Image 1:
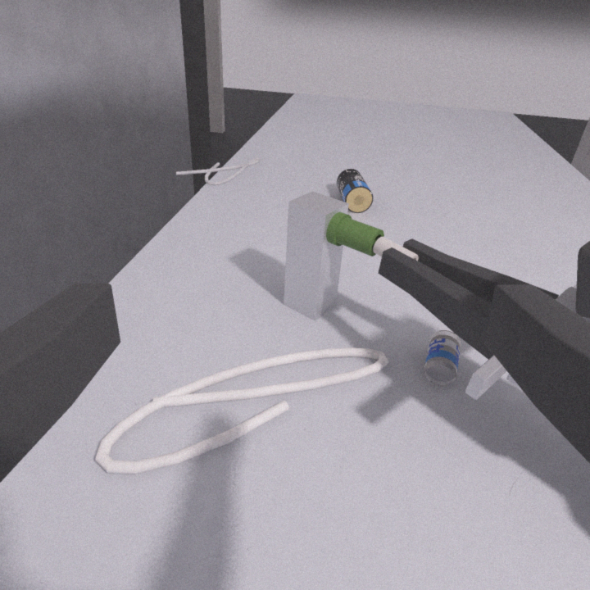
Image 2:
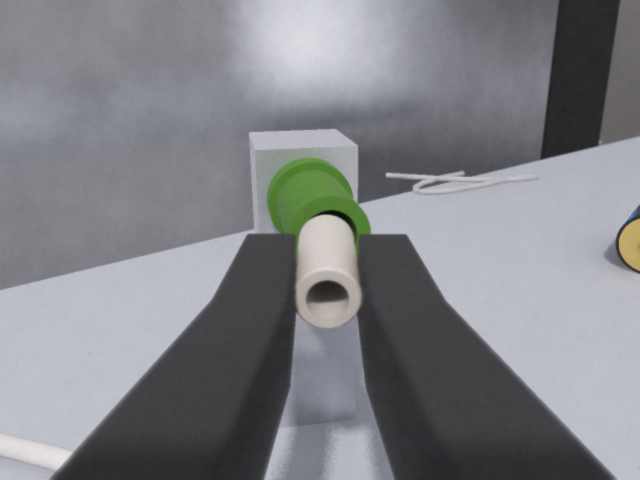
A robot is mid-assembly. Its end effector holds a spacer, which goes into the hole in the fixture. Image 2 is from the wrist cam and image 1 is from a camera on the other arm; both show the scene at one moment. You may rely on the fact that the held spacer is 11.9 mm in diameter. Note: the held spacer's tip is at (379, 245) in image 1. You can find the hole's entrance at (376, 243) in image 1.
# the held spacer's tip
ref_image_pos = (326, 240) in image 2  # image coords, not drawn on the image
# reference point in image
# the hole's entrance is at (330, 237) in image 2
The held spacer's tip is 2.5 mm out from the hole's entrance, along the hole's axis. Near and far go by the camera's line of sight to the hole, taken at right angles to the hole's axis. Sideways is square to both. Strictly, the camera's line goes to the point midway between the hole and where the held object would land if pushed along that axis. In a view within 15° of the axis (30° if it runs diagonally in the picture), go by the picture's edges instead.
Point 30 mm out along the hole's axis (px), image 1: (418, 258)
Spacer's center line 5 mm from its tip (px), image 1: (385, 248)
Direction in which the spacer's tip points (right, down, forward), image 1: [-0.67, -0.48, 0.57]
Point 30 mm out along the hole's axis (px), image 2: (361, 293)
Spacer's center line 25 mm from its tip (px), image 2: (327, 294)
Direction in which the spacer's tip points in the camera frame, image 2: [0.00, -0.37, 0.93]
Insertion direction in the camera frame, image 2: [-0.16, -0.33, 0.93]
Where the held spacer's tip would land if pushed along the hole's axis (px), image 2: (324, 237)
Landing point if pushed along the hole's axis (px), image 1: (375, 243)
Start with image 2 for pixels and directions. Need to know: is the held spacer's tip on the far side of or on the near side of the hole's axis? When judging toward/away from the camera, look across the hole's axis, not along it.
Near side
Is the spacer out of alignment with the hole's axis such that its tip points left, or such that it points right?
Right
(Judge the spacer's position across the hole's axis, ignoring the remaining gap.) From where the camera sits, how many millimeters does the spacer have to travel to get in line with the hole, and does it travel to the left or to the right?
1.1 mm, to the right
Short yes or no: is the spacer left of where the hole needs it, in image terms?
Yes
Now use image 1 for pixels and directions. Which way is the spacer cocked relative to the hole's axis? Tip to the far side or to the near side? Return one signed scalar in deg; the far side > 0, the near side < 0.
7
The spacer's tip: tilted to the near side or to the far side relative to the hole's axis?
Far side
